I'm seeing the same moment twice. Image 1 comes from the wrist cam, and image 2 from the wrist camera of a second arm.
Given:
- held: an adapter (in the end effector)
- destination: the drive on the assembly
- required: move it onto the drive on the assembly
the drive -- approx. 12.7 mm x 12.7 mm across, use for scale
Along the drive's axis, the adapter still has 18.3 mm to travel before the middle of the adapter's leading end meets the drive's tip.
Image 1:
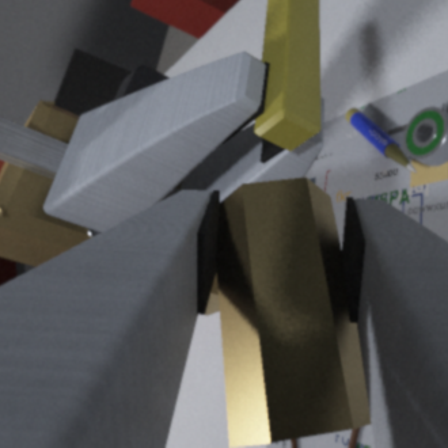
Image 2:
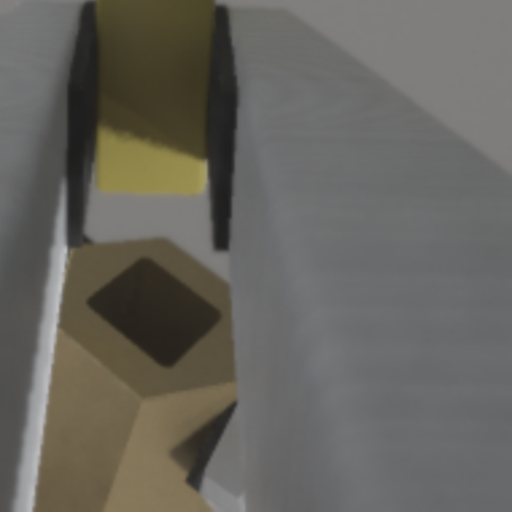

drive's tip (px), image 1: (287, 135)
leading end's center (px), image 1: (271, 201)
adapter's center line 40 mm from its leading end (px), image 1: (299, 397)
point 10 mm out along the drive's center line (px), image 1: (285, 167)
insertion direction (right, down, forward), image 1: [0.05, -0.77, 0.64]
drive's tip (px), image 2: (150, 167)
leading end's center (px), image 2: (155, 308)
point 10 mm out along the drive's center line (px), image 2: (148, 235)
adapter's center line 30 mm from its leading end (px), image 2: (95, 483)
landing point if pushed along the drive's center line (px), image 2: (160, 184)
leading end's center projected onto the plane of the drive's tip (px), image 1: (275, 139)
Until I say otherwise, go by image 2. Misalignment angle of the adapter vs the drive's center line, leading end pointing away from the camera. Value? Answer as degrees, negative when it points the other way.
0
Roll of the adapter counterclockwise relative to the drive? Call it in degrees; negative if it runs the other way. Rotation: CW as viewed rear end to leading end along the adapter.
35
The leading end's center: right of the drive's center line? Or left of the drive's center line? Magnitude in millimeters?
right, 1 mm
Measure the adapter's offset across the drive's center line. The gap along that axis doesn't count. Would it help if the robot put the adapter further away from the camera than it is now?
Yes
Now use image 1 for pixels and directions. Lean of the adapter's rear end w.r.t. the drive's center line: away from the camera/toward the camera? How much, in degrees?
away, 8°
